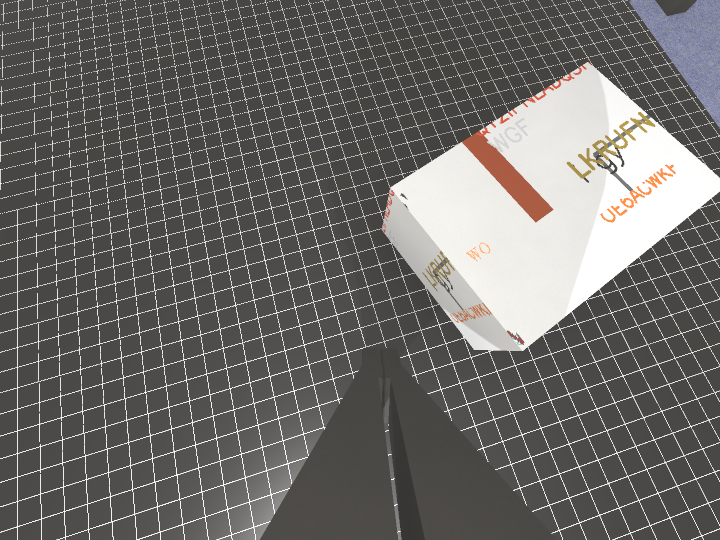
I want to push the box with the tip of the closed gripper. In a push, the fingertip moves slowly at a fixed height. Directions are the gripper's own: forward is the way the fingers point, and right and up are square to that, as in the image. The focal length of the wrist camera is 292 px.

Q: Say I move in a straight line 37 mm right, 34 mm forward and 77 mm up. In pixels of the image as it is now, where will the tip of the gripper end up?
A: (449, 205)

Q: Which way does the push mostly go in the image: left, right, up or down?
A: up

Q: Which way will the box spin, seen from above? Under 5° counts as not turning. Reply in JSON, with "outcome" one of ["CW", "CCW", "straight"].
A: {"outcome": "CW"}

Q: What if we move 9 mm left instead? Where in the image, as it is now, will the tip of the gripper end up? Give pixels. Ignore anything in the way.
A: (359, 366)
